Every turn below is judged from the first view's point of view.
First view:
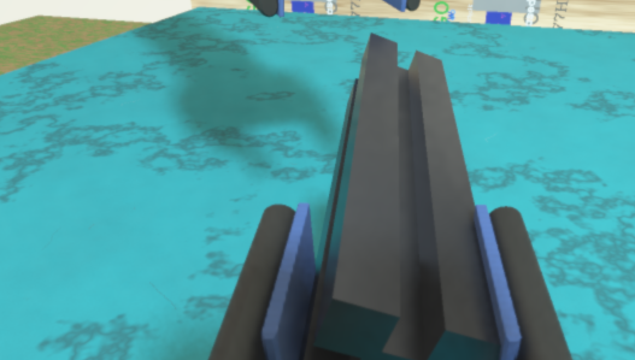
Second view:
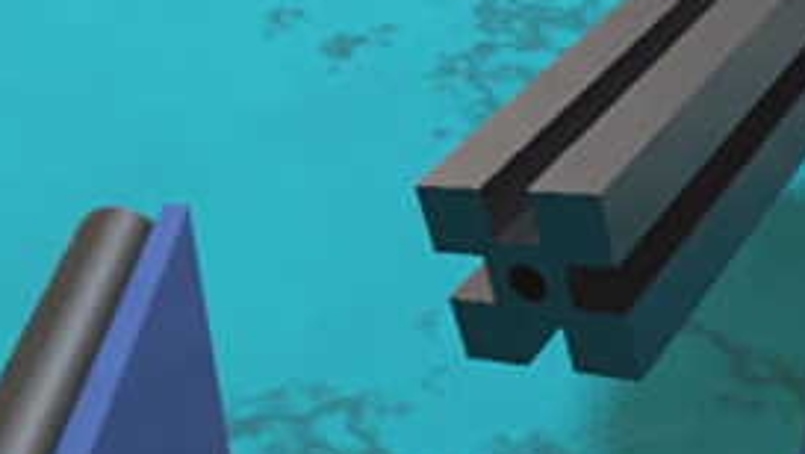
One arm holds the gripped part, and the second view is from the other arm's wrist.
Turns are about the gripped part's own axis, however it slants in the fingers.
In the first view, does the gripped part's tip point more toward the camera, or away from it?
Away
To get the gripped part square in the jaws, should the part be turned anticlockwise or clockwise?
Anticlockwise
